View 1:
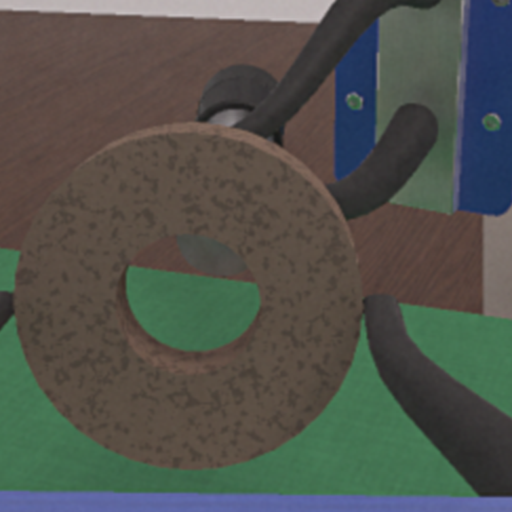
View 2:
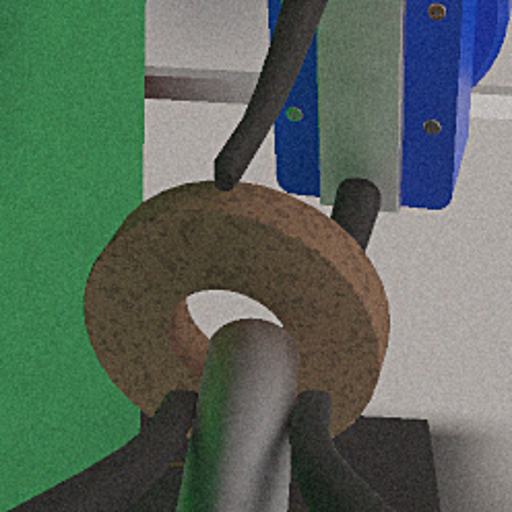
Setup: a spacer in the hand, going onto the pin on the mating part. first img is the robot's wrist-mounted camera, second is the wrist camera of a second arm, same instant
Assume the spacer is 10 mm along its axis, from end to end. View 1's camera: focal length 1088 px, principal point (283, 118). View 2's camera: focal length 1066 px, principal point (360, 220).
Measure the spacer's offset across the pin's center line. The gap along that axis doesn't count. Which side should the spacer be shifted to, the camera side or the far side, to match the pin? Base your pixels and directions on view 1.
The camera side, 6 mm.
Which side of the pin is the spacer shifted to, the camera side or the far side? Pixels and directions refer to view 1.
The far side, 6 mm.
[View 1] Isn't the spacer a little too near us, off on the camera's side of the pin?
No
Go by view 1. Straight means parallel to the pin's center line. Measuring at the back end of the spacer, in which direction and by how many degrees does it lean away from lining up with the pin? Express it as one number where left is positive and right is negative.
+2°
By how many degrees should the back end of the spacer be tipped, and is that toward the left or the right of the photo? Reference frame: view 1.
2°, toward the right.
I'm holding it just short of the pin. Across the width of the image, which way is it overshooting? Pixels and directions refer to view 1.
To the left.
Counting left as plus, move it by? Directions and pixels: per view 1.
-3 mm
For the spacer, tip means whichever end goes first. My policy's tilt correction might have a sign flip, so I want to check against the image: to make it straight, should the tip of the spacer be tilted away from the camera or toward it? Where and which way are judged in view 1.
The tip should be tilted toward the camera.
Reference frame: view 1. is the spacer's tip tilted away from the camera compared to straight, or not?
yes
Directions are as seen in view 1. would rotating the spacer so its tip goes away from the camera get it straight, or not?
no
